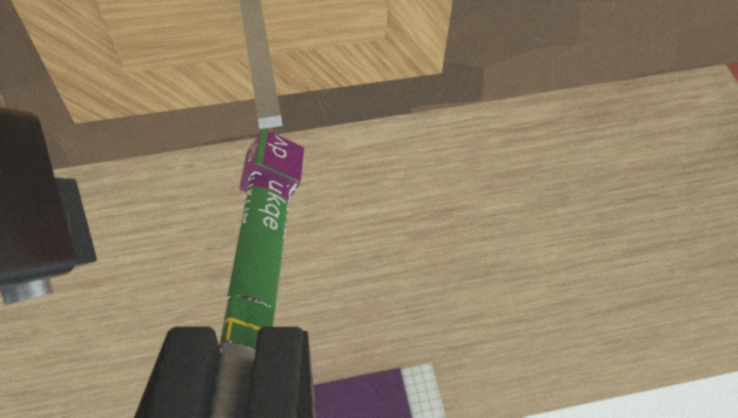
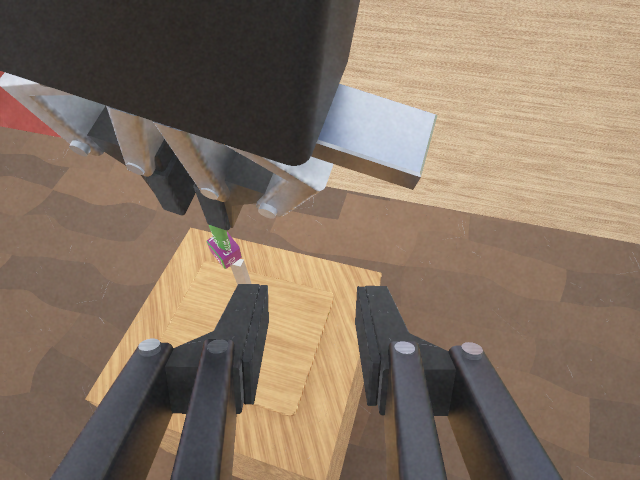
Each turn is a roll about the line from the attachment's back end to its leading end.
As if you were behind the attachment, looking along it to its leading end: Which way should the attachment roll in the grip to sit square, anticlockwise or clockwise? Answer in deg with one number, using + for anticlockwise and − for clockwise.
31.5
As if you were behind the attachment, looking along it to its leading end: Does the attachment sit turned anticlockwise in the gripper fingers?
no
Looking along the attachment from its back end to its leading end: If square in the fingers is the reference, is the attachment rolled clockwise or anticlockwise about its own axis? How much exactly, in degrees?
31.5° clockwise
